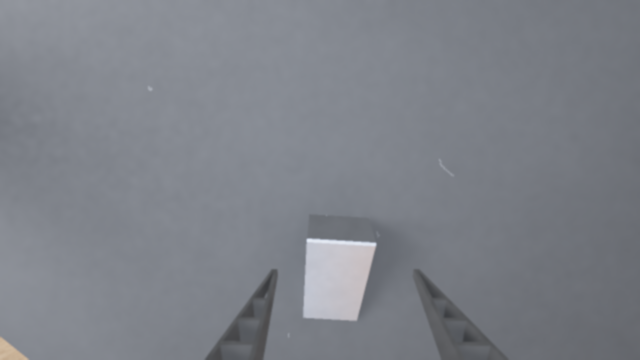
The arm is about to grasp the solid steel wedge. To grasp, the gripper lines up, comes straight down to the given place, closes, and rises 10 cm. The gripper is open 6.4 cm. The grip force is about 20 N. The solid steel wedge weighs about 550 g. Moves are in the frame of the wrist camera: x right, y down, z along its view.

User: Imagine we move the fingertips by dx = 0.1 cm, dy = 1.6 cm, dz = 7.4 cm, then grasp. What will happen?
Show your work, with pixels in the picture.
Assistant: Open fingertips: [292, 266] and [384, 266]
Their height above the table: 1.5 cm
Way in: clear.
The fingers overlap it by 1.0 cm from their tips.
Width at the pads: 4.2 cm
Once gripped, the pads press on it head-on.
Weight: about 550 g
Center of mass: [336, 264], 0.0 cm horizontally from the middle of where it's gripped
The pads can hold that.
Answer: It's held firmly, and lifts cleanly.

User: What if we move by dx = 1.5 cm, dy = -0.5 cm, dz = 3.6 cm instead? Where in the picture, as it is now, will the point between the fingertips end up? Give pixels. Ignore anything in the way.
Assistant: [366, 247]

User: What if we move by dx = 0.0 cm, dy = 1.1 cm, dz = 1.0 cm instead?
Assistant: [344, 288]

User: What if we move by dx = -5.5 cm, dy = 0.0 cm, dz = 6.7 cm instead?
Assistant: [256, 245]

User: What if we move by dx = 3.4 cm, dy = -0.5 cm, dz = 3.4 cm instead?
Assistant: [399, 246]
